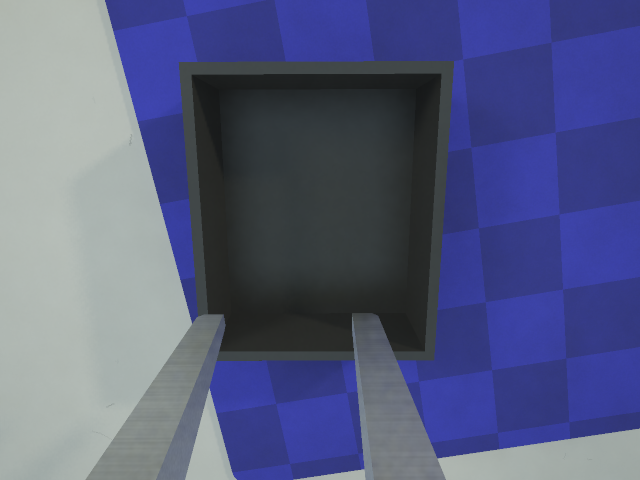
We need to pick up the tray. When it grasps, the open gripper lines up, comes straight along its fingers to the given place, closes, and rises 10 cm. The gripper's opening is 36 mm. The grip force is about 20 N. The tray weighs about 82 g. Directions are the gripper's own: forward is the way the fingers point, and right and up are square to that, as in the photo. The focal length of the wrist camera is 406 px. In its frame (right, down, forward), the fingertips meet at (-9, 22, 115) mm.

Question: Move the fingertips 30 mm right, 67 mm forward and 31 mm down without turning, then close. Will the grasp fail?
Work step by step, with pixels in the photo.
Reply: Open fingertips: (327, 278) and (405, 277)
Their height above the table: 9 mm
Way in: a finger hits the tray at (425, 328).
Answer: Yes.
